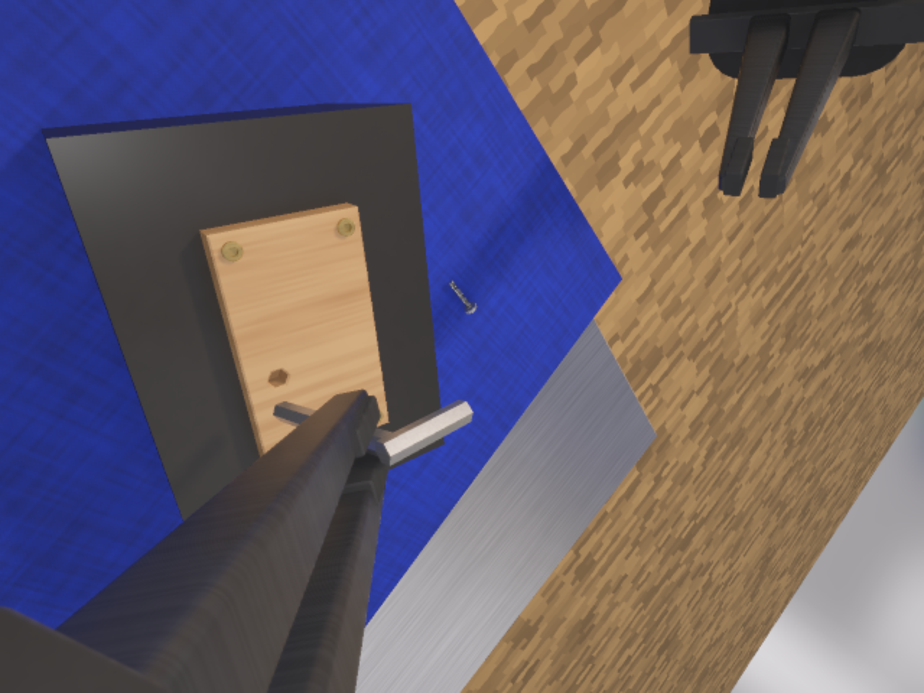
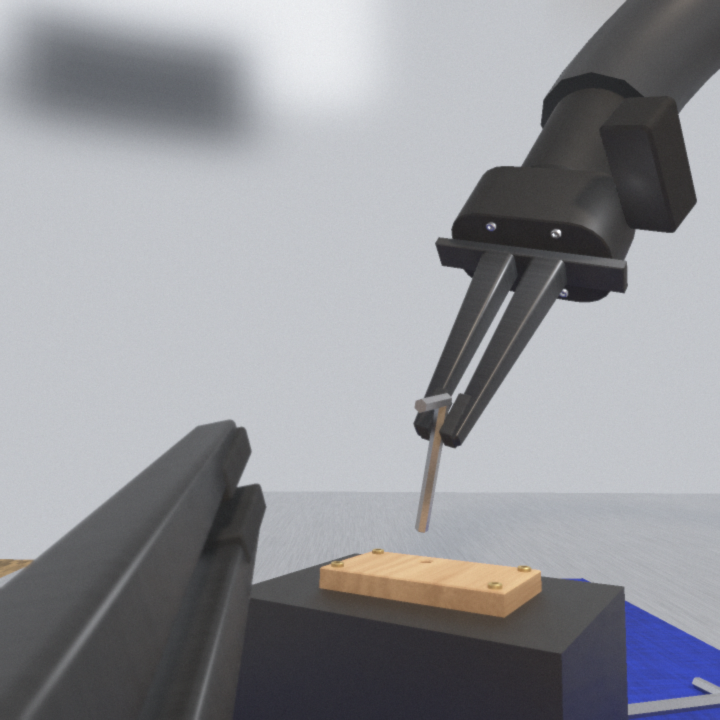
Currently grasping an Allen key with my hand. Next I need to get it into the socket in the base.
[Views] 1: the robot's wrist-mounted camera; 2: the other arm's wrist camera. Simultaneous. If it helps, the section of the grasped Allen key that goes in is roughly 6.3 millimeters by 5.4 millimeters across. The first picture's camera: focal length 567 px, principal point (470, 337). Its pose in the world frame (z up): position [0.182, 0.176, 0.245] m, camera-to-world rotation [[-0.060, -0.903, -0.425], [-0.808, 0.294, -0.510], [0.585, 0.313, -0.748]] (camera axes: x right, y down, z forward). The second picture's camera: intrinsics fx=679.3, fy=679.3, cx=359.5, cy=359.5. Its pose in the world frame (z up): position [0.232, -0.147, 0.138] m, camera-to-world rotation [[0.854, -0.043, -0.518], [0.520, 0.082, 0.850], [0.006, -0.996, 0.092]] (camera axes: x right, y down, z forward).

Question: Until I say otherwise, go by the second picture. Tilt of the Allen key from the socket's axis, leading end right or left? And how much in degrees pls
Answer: left, 9°
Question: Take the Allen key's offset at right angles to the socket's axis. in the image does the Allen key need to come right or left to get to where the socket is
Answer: right
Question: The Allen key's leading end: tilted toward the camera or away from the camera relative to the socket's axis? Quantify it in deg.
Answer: away, 14°
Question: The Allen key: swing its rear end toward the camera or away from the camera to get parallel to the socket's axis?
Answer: away
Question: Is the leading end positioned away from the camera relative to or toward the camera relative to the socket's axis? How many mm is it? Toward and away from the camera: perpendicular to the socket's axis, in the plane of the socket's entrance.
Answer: away, 5.7 mm
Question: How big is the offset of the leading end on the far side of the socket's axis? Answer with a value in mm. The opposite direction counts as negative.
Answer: 5.7
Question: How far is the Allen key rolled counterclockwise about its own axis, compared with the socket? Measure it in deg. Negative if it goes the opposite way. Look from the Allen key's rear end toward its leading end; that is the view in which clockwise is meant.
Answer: -1
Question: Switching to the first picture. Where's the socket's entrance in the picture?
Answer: (278, 379)
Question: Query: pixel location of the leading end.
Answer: (281, 410)
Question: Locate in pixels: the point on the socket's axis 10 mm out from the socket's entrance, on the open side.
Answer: (289, 390)
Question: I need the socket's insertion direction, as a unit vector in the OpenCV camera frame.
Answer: [-0.59, -0.31, 0.75]
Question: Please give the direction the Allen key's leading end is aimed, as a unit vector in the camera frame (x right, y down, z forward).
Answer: [-0.66, -0.04, 0.75]
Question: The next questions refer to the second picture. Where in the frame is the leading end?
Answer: (421, 530)
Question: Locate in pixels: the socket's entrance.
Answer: (425, 561)
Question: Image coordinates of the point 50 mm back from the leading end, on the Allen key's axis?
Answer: (438, 426)
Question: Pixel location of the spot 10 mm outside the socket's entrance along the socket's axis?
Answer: (425, 538)
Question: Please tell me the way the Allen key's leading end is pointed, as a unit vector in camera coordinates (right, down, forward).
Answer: [-0.14, 0.98, 0.16]
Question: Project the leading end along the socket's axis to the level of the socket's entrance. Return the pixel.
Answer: (421, 558)
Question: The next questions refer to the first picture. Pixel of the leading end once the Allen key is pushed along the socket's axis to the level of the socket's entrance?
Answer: (268, 394)
